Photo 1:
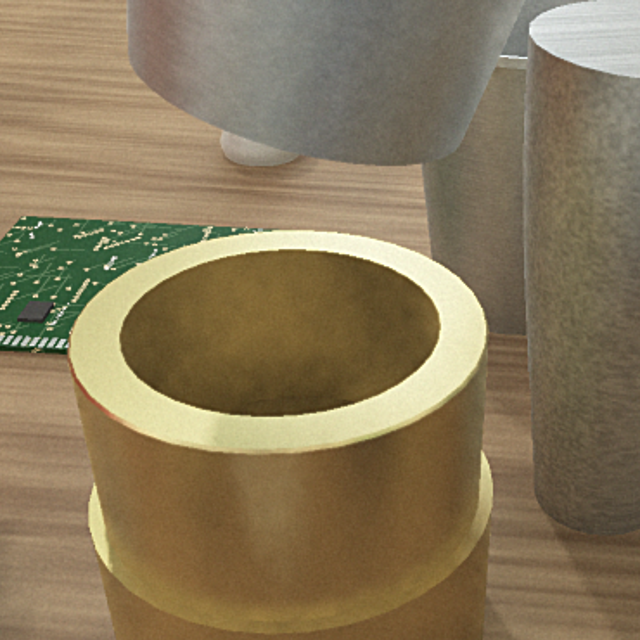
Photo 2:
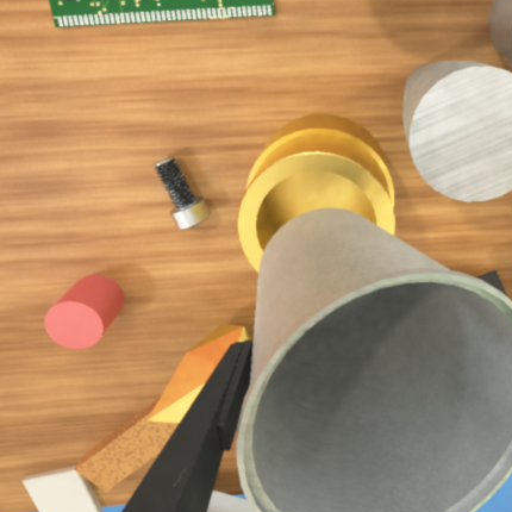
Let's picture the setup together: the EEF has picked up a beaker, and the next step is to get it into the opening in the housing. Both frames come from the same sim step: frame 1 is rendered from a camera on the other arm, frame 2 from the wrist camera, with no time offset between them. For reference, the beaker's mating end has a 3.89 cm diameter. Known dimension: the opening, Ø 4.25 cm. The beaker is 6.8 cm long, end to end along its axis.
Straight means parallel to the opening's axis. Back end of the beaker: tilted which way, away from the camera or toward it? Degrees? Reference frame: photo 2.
Toward the camera, 5.2°
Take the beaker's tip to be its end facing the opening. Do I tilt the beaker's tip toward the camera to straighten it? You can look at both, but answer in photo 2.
Yes.
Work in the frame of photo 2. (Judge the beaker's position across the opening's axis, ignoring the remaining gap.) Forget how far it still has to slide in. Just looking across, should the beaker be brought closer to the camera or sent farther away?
farther away
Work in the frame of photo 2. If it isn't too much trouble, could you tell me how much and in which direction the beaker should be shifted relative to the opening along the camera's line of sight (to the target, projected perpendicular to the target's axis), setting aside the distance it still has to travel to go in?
0.8 mm away from the camera
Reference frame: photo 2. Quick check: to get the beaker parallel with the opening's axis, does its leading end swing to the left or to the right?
right
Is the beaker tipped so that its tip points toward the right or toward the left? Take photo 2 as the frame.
Its tip points toward the left.
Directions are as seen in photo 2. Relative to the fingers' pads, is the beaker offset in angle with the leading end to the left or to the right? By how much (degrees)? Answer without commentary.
left, 17.9°
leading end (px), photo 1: (302, 88)
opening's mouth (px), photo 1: (283, 323)
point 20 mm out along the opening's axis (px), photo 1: (272, 184)
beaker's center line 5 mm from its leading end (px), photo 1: (311, 46)
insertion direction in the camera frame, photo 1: [-0.03, 0.80, 0.59]
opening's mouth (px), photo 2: (317, 228)
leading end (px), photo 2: (325, 270)
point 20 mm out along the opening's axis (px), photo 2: (313, 253)
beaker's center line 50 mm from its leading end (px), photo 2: (376, 367)
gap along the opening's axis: 32.2 mm
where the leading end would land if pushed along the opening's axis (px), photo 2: (329, 227)
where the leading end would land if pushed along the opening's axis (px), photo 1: (315, 325)
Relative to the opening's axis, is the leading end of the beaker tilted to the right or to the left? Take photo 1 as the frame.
left
